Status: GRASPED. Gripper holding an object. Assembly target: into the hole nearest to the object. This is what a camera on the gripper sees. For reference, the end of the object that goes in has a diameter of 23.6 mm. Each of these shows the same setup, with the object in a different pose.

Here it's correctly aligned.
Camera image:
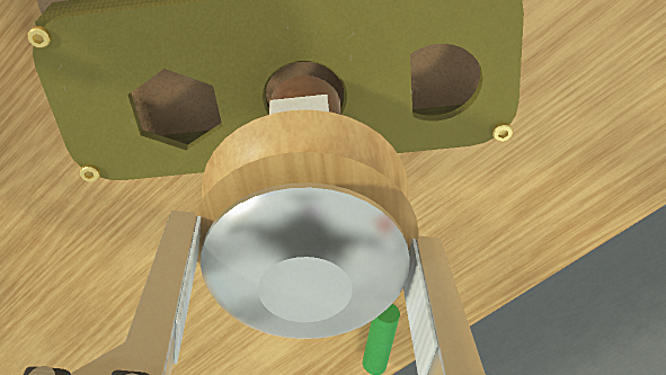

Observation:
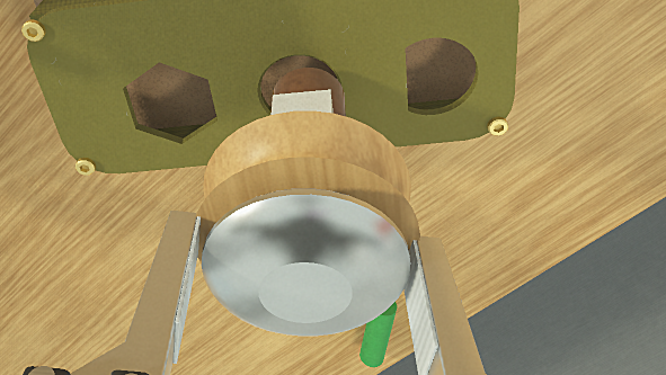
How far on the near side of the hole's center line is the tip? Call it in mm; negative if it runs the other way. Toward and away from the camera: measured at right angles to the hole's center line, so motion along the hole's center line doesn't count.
1.6
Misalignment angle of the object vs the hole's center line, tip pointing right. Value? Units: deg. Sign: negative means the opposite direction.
1
